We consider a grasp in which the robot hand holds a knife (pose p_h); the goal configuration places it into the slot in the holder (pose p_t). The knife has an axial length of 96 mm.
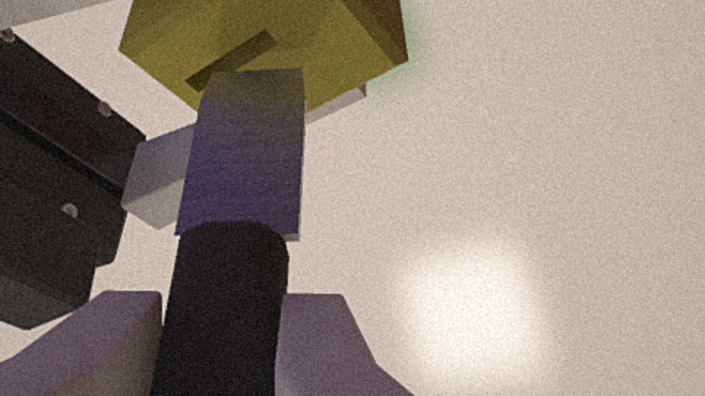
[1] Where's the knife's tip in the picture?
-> (257, 72)
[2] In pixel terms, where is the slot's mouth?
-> (229, 62)
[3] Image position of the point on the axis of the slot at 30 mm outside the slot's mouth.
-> (213, 192)
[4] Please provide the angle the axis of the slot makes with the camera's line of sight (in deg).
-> 42°
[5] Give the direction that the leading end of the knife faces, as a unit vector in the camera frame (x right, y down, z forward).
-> [0.04, -0.81, 0.58]
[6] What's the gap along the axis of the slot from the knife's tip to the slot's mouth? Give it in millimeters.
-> 2.3 mm
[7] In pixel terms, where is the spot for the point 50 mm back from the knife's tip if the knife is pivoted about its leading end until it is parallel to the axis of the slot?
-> (235, 329)
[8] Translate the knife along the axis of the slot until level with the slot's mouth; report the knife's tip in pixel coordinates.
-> (257, 63)
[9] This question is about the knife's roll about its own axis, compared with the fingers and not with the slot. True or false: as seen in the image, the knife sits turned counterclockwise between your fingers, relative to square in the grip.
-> True
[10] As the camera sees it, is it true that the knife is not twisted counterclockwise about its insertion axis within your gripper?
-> No
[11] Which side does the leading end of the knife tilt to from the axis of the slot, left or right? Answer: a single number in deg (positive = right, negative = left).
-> 1
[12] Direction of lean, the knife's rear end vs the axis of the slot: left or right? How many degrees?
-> Left, 1°
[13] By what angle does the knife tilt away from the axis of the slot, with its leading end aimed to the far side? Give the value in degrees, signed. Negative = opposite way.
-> -1
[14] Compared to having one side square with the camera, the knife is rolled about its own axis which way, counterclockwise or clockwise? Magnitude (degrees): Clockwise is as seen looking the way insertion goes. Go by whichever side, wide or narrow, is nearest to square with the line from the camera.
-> Counterclockwise, 15°
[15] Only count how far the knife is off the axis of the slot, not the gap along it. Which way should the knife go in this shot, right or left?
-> It should go left.
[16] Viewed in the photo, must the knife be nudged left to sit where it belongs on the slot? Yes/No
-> Yes
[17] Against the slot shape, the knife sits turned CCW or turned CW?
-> CW
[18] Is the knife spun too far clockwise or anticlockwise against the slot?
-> clockwise
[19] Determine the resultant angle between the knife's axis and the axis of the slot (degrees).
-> 2°
